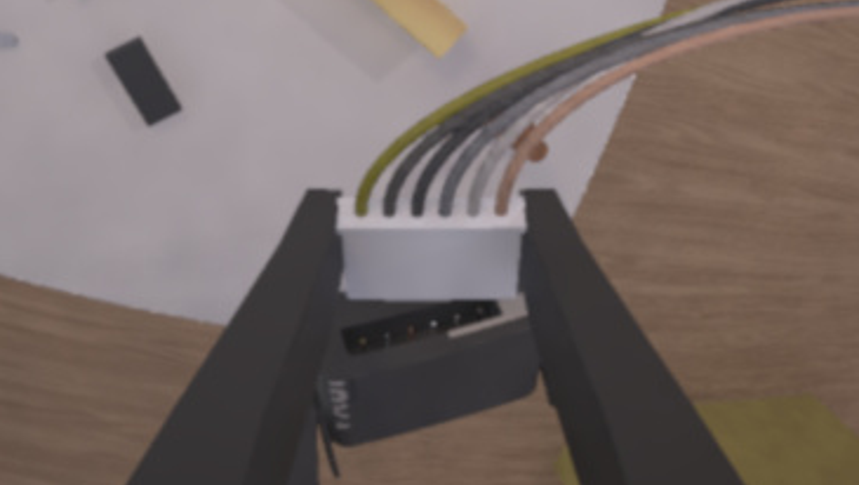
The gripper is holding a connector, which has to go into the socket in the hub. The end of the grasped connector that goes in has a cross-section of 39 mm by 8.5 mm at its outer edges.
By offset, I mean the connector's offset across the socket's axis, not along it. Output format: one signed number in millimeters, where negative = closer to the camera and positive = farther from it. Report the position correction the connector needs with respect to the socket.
-1.5
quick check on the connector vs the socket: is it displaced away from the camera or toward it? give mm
away from the camera, 1.5 mm
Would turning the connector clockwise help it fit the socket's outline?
No.
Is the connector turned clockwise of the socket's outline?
Yes.
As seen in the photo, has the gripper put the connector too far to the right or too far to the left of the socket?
It has put it too far to the right.
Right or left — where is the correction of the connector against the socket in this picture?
Left
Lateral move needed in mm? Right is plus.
-2.3 mm
